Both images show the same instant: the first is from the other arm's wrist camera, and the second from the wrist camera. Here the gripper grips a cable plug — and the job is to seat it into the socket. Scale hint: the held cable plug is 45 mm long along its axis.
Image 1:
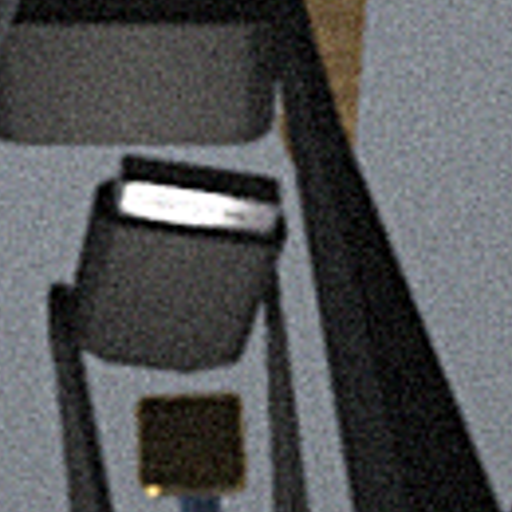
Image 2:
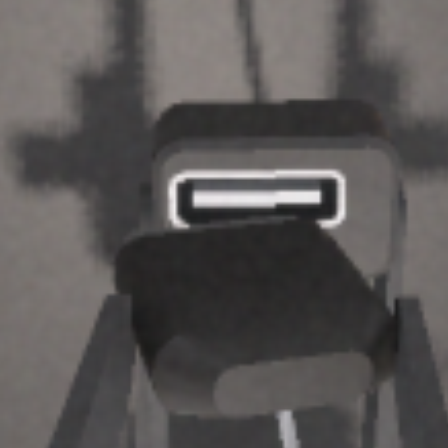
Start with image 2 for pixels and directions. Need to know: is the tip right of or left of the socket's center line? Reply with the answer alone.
left
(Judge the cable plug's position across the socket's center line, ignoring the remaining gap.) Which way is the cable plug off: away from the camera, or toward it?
toward
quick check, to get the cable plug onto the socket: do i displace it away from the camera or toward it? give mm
away from the camera, 2 mm
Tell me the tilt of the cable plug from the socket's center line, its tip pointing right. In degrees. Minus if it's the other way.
-12
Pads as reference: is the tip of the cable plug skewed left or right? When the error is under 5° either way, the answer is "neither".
left
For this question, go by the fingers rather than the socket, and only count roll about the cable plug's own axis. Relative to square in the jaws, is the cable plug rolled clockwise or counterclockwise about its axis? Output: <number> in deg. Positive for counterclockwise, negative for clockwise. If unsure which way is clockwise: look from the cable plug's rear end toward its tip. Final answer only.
0
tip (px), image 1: (202, 179)
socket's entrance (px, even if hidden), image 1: (152, 82)
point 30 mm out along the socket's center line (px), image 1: (153, 219)
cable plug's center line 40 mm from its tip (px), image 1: (153, 335)
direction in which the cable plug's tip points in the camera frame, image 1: [0.20, -0.79, -0.58]
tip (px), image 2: (213, 244)
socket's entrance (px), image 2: (258, 200)
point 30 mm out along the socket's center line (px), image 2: (268, 271)
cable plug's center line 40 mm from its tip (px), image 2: (283, 364)
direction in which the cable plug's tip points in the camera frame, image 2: [-0.28, -0.47, 0.84]
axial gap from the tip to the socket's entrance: 22 mm
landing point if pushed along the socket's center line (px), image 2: (210, 195)
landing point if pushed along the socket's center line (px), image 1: (205, 77)
